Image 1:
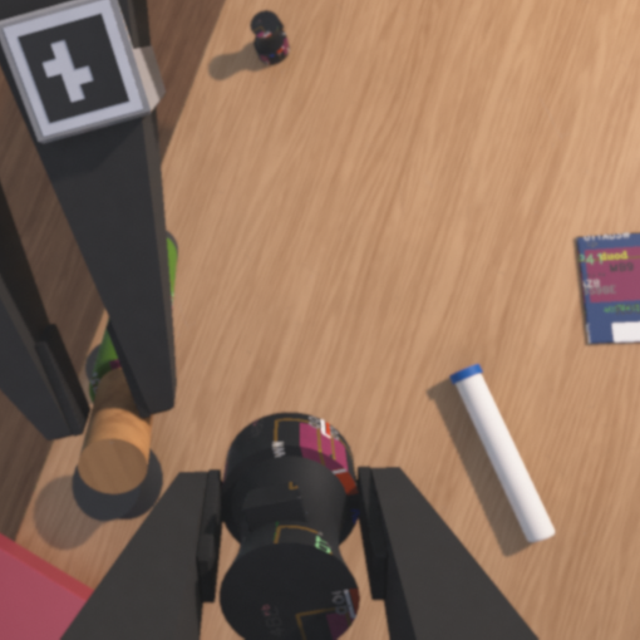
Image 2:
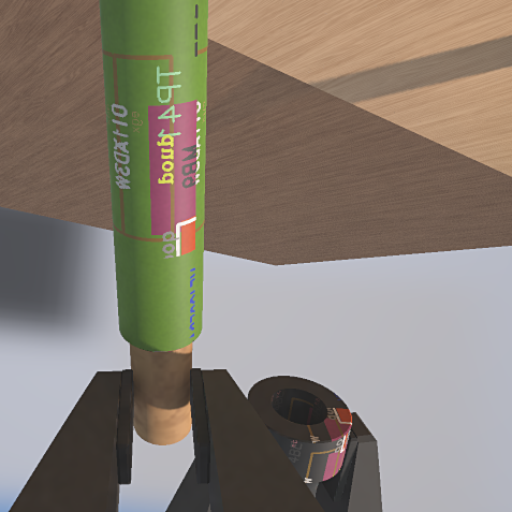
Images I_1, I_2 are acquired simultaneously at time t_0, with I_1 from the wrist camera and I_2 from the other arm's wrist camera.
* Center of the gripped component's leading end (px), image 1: [289, 467]
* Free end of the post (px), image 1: [112, 466]
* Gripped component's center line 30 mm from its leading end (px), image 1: [289, 591]
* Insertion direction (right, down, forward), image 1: [-0.08, -0.42, 0.91]
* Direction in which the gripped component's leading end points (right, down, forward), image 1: [0.04, -0.35, 0.94]
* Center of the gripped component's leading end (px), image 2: [299, 405]
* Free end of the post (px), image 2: [162, 422]
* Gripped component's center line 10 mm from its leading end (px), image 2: [292, 440]
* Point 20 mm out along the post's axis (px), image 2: [164, 486]
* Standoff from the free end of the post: 3.3 mm
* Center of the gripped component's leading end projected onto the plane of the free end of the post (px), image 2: [300, 394]
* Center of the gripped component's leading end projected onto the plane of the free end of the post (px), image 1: [287, 456]
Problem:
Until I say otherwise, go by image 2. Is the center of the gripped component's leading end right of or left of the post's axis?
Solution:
Right
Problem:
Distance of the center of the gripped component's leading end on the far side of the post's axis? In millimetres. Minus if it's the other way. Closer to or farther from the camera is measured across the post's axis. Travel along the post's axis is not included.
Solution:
+12.5
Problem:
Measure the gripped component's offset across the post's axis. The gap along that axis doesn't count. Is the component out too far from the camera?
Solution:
Yes
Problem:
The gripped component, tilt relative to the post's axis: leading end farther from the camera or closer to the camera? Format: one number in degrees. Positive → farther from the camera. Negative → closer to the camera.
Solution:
+7
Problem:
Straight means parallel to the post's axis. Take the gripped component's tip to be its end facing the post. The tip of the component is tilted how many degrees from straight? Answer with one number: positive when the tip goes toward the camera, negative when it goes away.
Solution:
-7°
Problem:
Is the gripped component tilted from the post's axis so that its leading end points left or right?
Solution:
Right
